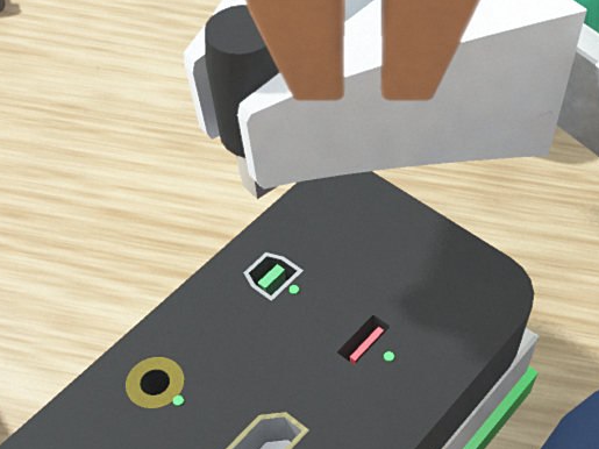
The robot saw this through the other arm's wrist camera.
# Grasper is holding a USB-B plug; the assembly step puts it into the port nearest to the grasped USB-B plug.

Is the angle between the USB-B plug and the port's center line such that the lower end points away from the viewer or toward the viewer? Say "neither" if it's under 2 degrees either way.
neither
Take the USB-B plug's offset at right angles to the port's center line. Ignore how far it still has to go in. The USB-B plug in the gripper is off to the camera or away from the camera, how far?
Away from the camera, 0.9 mm.
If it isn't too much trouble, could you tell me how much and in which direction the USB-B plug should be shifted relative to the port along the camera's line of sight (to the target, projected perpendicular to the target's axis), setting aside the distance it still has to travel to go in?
0.9 mm toward the camera
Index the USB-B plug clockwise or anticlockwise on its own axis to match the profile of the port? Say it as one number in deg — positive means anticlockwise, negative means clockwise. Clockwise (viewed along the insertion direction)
10
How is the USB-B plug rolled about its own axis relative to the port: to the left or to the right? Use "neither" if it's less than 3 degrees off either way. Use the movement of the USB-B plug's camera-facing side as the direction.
left
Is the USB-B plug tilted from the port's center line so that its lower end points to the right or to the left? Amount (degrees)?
0 degrees
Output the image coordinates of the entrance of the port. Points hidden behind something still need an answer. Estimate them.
(271, 273)
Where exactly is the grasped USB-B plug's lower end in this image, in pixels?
(262, 178)
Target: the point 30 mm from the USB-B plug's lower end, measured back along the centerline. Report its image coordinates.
(244, 53)
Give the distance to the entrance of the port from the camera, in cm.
19.1 cm
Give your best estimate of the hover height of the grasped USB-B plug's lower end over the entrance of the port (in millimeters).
30.0 mm
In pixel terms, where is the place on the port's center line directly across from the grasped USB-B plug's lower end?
(257, 183)
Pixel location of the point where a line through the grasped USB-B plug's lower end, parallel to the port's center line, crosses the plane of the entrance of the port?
(275, 270)
